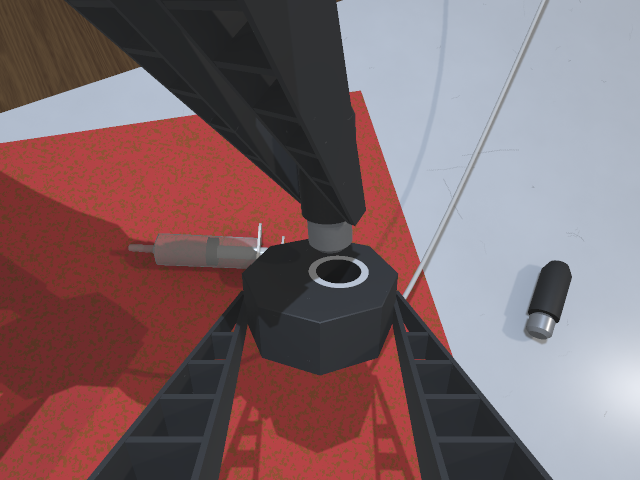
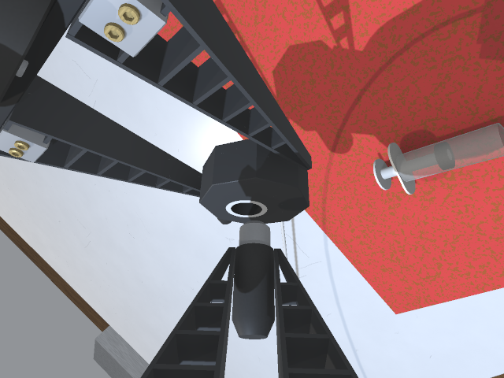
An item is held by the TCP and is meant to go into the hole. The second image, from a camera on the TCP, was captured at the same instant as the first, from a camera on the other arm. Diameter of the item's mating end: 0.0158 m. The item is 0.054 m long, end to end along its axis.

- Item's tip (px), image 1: (330, 245)
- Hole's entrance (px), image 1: (338, 270)
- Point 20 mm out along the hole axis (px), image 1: (339, 221)
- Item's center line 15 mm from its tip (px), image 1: (328, 208)
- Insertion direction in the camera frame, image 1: [0.00, 0.88, 0.47]
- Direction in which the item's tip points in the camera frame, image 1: [0.05, 0.86, 0.52]
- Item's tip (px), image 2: (255, 225)
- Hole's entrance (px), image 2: (246, 209)
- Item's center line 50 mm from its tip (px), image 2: (253, 327)
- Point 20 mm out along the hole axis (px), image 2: (245, 245)
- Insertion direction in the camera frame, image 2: [0.03, -0.89, 0.46]
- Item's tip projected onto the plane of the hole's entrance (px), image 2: (255, 210)
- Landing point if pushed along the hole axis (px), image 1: (330, 265)
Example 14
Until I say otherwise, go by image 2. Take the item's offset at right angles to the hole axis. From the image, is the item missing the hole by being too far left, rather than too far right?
No
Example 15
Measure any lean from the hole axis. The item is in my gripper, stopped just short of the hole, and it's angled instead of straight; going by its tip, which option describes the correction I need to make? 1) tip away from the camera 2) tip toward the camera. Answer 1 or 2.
2
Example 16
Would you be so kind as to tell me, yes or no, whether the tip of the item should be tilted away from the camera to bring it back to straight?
No
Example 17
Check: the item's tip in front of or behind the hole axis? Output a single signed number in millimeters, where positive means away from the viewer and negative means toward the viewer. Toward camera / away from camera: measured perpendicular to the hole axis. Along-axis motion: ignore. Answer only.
0.7
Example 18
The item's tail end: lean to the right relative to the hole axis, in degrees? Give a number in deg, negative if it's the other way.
0
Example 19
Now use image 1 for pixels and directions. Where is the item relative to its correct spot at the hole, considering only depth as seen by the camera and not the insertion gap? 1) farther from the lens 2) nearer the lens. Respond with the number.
1
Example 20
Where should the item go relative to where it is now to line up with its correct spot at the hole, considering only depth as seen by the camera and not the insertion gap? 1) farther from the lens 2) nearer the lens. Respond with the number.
2
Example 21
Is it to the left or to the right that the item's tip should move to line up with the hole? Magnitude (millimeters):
Right, 3.0 mm
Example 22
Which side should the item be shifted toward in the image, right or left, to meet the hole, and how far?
Right, 3.0 mm
